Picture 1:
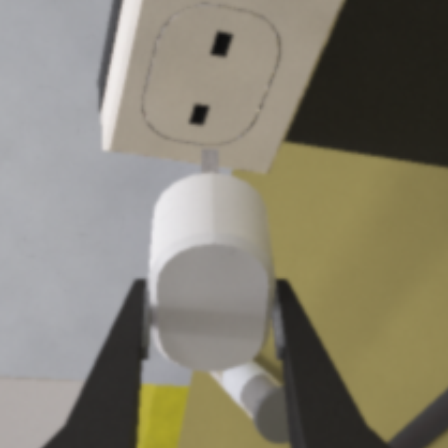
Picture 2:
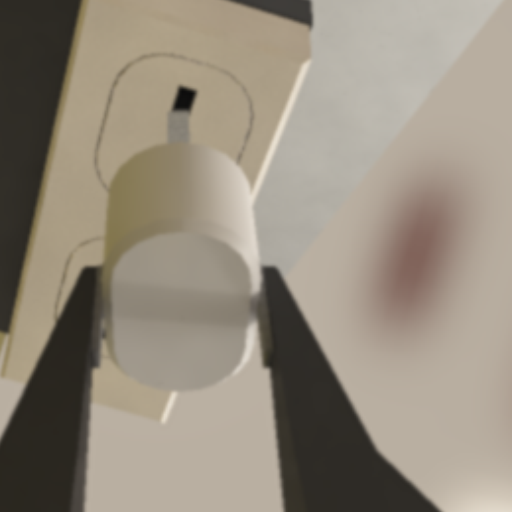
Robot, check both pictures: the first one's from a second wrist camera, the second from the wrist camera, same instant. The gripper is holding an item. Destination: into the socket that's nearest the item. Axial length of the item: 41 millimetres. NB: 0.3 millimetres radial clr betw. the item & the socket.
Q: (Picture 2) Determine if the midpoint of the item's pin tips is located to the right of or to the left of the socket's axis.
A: Right

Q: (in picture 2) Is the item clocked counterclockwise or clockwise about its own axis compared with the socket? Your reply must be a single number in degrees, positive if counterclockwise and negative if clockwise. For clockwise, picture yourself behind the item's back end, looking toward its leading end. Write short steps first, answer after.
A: Across its leading end, its midline runs from [166, 171] to [186, 171]
Matched to the socket, that would run from [167, 168] to [186, 173]
So it's rolled about 15° counterclockwise
So: 15

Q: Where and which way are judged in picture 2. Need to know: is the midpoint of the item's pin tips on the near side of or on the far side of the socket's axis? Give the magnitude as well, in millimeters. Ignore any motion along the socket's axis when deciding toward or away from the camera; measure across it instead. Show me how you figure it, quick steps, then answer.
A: Picture 2: leading end at [176, 171], socket at [171, 141]
Picture 1: leading end at [208, 197], socket at [209, 81]
Let g be the gap along the axis, d the offset away from picture 2's camera, and s the offset to the right in picture 2
s ≈ 2.5 mm
In picture 2 it looks 5.6 mm out along the axis: 0.47 g + 0.88 d - 0.01 s = 5.6
In picture 1 it looks 27.1 mm out along the axis: 0.55 g - 0.78 d - 0.32 s = 27.1
Solving: g = 34.0 mm, d = -11.8 mm
So: Near side, 11.8 mm

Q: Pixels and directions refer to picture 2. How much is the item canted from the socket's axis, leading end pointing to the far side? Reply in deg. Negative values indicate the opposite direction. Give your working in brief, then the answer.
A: If it were straight, the item would be seen about 30° from end-on
It's seen about 36° from end-on
Its back end leans 36 - 30 = 6° to the far side, so its leading end points to the near side
So: -6
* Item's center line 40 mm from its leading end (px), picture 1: [211, 309]
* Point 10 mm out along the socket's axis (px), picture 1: [214, 102]
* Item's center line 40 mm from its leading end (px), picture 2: [180, 313]
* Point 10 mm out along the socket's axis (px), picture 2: [167, 161]
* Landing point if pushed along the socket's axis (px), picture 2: [191, 98]
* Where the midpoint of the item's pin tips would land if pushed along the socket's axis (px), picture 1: [193, 117]

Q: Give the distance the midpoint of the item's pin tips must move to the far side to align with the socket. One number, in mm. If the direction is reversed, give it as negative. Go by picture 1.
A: -10.3

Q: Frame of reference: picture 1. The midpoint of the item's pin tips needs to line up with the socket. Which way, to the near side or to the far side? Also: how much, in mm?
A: Near side, 10.3 mm
